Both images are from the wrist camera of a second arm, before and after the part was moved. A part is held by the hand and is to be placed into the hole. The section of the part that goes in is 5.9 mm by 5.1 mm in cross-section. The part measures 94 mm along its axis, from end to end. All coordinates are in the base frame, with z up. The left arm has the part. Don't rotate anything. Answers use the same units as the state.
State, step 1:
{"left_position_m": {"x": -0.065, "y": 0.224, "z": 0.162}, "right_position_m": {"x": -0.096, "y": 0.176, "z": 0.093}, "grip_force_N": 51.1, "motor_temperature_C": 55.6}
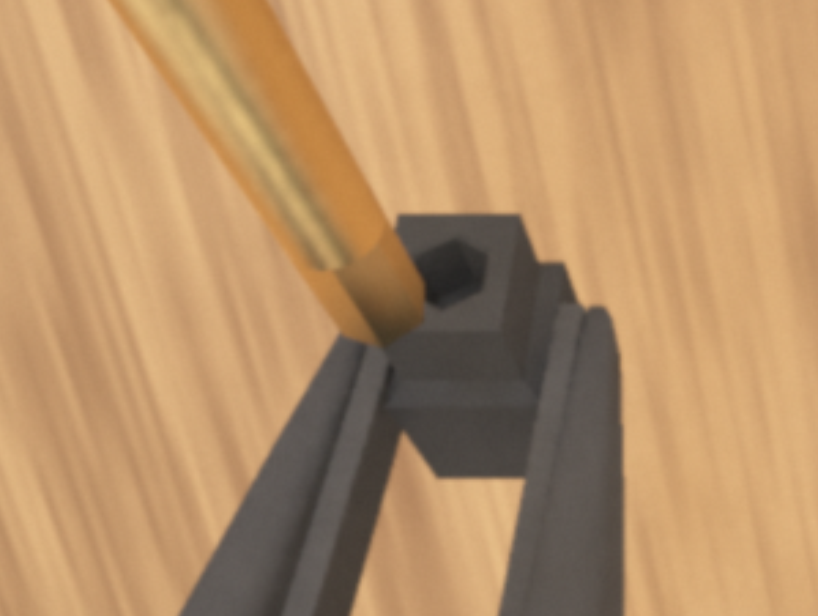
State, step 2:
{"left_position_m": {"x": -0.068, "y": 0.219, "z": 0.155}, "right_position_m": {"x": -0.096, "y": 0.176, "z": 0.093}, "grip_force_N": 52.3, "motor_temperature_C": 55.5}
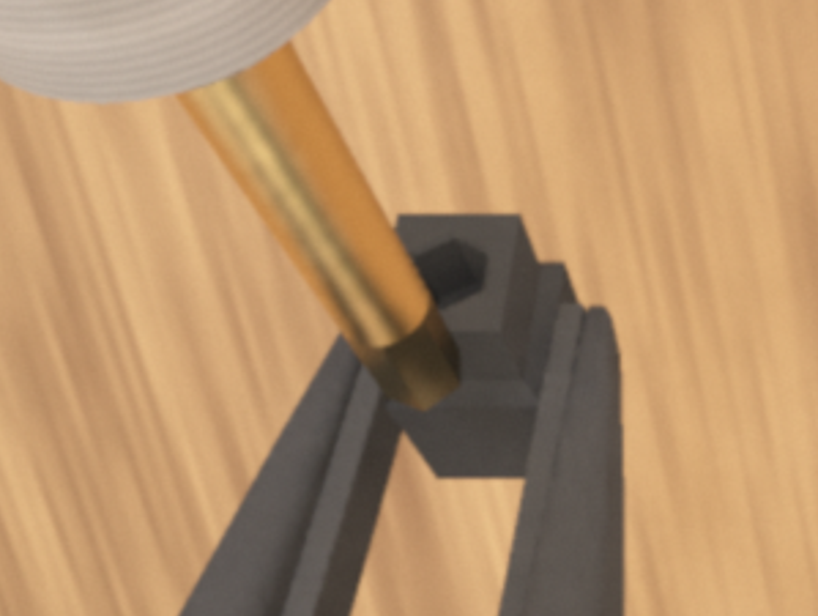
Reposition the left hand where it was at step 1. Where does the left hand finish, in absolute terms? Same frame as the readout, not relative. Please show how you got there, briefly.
Now at {"x": -0.068, "y": 0.219, "z": 0.155}
Move by {"x": 0.003, "y": 0.005, "z": 0.007}
x: -0.068 + 0.003 = -0.065
y: 0.219 + 0.005 = 0.224
z: 0.155 + 0.007 = 0.162
So: {"x": -0.065, "y": 0.224, "z": 0.162}
